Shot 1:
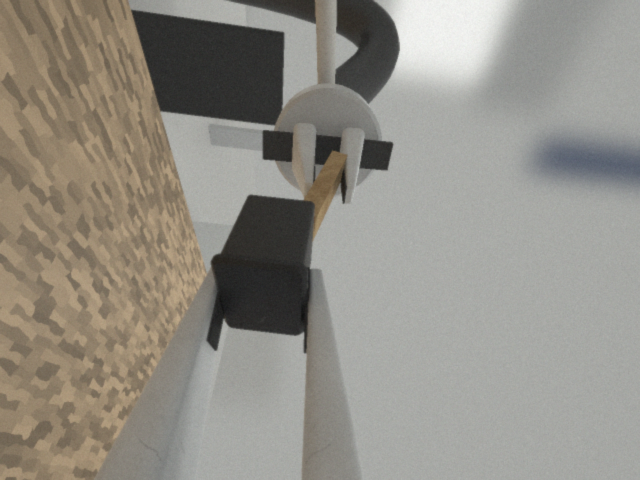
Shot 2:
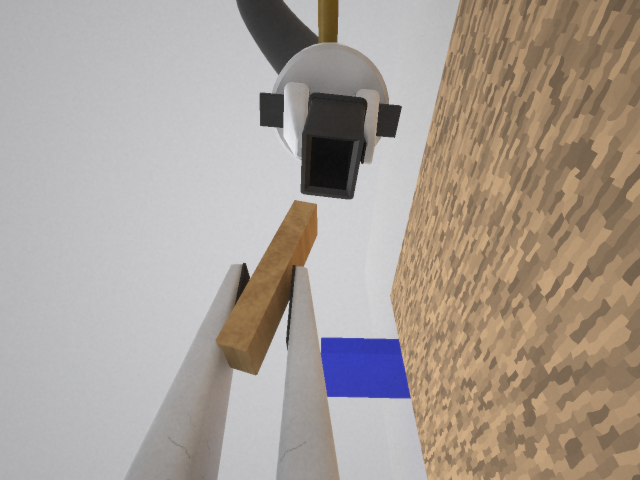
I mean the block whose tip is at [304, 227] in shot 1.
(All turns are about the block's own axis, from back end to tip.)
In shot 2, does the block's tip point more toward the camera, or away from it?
Away
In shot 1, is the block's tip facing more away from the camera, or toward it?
Toward
